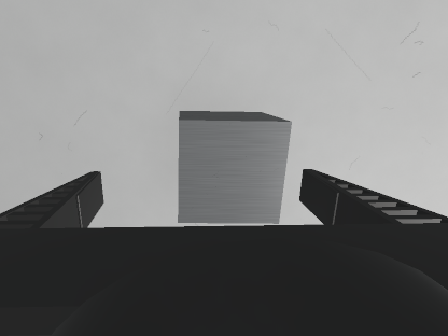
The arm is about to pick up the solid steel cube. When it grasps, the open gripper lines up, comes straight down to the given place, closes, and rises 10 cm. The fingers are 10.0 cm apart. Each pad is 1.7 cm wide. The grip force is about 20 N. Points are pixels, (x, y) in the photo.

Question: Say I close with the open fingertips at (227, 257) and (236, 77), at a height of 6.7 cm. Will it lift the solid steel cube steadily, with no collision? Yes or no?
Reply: No
